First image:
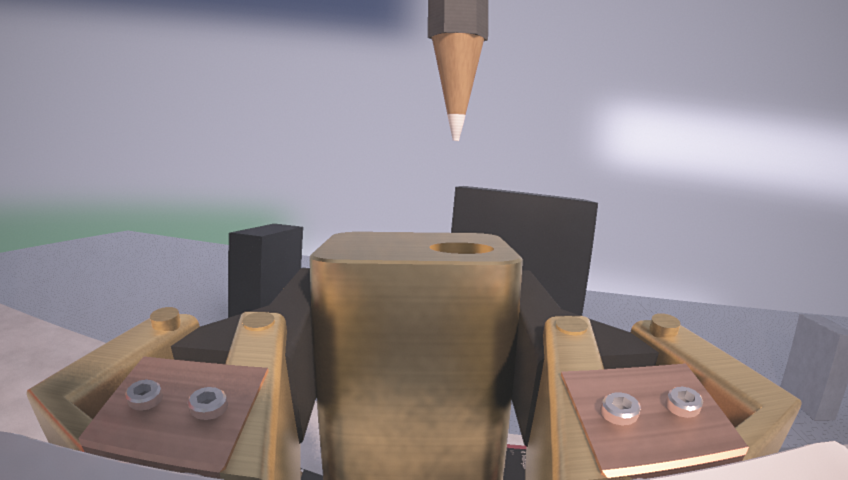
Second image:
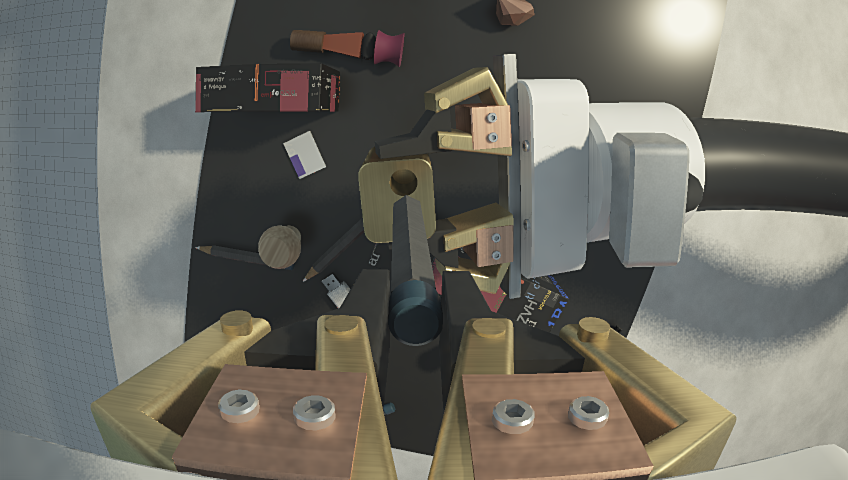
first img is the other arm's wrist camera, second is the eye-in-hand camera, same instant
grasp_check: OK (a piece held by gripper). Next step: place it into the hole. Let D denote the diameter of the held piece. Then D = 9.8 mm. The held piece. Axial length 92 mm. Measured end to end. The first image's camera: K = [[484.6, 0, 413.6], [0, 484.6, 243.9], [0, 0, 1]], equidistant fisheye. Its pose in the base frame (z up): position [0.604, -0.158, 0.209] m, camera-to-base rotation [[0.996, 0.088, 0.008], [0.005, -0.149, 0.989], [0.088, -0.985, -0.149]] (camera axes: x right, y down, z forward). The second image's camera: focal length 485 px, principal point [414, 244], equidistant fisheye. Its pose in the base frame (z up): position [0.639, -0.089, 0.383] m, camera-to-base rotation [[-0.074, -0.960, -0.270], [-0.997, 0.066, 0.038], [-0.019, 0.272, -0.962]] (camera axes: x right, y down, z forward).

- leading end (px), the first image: [455, 140]
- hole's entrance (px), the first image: [461, 247]
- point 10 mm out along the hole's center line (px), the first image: [463, 187]
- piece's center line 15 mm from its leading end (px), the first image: [457, 48]
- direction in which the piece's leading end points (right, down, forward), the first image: [-0.02, 0.98, 0.20]
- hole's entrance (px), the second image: [403, 182]
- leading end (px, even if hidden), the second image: [406, 197]
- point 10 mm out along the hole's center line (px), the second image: [403, 188]
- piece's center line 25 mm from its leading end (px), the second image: [407, 217]
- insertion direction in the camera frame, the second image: [-0.01, -0.34, 0.94]
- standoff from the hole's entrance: 18 mm
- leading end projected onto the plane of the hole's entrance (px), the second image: [406, 186]
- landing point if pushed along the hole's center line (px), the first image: [453, 248]
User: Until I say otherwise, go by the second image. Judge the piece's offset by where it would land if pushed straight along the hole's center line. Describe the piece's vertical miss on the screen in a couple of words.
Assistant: Too far down
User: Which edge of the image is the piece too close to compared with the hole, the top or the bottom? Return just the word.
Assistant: bottom
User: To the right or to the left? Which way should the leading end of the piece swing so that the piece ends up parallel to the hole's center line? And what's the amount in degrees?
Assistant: 1 degree right
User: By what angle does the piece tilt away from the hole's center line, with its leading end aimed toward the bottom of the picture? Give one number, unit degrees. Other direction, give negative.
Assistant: 1
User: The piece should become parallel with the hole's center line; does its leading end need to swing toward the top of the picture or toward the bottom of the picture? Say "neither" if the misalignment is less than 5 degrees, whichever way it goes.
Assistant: neither
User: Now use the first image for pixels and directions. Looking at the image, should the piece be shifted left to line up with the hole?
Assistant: No
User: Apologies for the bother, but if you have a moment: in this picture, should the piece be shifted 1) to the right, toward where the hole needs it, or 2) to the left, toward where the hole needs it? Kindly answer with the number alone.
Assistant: 1
